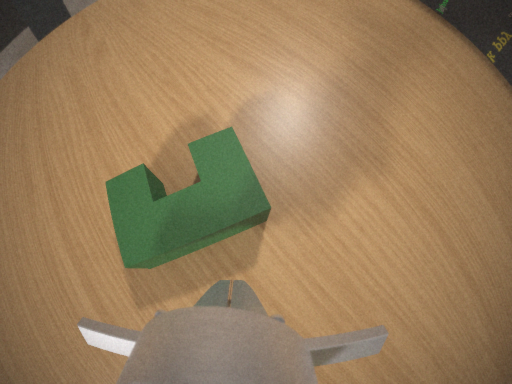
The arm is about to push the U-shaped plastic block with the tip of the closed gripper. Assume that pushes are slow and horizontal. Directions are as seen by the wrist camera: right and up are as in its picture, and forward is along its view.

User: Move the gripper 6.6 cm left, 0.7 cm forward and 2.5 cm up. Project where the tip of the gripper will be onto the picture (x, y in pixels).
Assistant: (123, 229)

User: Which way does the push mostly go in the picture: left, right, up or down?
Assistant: left

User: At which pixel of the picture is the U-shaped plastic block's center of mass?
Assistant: (187, 206)

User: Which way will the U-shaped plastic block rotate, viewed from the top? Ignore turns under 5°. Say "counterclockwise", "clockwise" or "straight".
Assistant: clockwise
